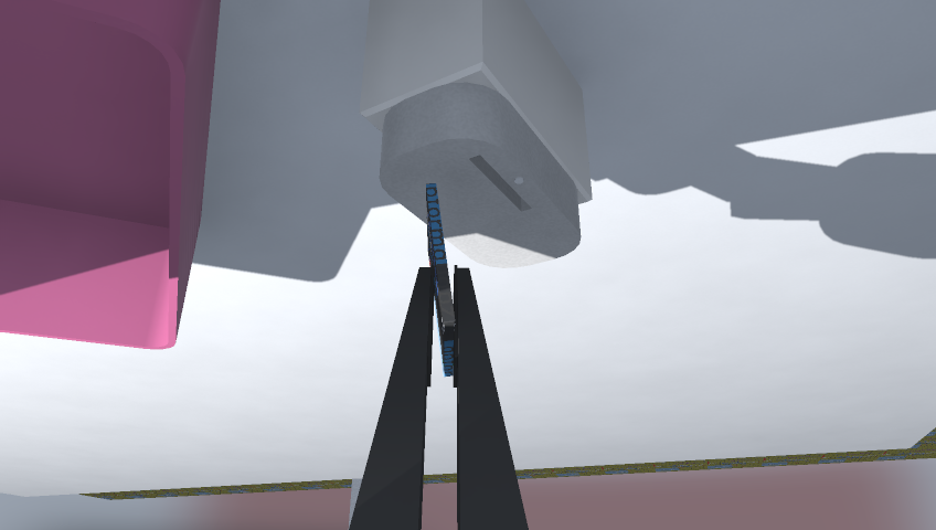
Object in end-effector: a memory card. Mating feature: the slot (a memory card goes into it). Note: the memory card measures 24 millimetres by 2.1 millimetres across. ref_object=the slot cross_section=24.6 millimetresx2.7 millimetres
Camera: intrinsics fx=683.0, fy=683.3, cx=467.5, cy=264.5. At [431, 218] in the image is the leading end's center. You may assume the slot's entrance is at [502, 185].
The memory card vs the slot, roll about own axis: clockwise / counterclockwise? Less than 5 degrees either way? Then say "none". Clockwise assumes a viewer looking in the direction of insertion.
clockwise
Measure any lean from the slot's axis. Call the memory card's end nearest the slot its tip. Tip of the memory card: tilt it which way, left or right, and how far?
8° to the right
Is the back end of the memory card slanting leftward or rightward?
It slants rightward.
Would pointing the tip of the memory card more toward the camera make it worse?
No
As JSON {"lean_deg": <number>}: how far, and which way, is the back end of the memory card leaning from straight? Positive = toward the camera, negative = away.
{"lean_deg": 6}
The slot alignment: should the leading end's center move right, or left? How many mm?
15.4 mm right
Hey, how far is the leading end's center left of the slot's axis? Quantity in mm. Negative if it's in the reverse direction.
15.4
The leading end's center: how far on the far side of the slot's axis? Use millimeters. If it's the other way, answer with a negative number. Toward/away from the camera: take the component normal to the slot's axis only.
0.8
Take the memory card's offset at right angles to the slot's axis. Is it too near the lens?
No
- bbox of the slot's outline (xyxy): [468, 154, 531, 211]
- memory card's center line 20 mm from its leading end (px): [441, 297]
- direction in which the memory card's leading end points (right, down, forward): [-0.13, -0.83, 0.53]
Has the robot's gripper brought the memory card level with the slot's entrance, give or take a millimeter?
no
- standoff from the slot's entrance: 8.1 mm
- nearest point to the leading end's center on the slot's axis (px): [502, 216]
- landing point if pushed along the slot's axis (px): [432, 186]
